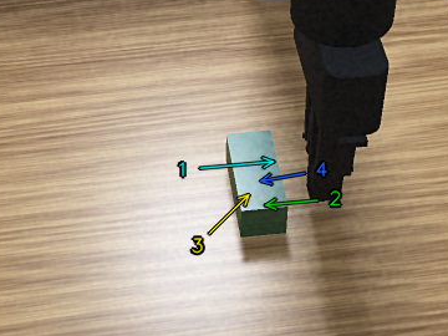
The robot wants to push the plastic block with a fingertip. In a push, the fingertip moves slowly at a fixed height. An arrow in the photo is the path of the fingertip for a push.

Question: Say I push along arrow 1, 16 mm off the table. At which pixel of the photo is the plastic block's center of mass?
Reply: (255, 182)

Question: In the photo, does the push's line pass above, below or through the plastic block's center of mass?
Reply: Above it

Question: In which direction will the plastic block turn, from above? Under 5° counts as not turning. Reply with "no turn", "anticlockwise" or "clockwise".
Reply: clockwise
